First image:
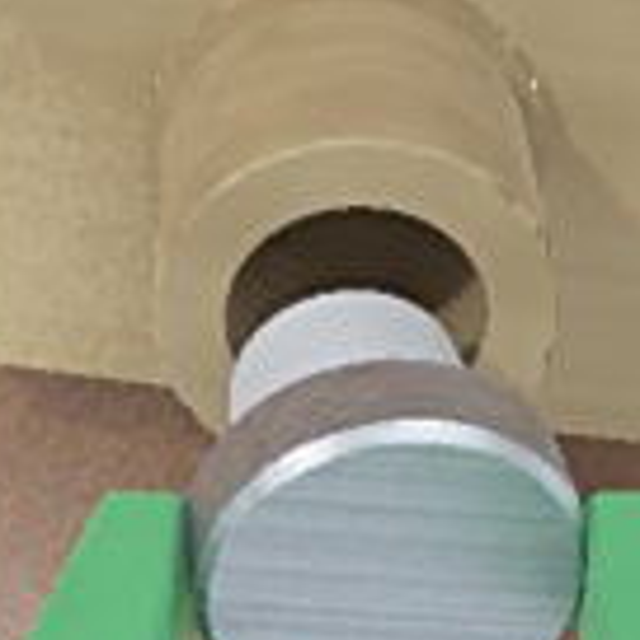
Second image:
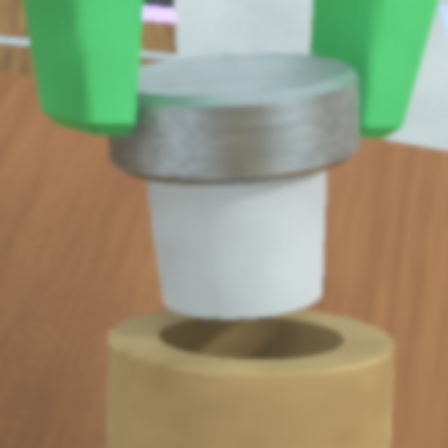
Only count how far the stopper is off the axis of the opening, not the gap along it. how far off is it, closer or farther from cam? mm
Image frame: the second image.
farther, 4.1 mm

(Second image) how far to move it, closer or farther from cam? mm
closer, 4.1 mm

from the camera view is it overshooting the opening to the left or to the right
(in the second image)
to the left

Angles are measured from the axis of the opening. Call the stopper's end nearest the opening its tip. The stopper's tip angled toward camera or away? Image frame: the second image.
away

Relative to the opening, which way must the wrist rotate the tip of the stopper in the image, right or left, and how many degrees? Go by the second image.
Left, 4.4 degrees

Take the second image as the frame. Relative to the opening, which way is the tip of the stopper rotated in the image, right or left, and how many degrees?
Right, 4.4 degrees
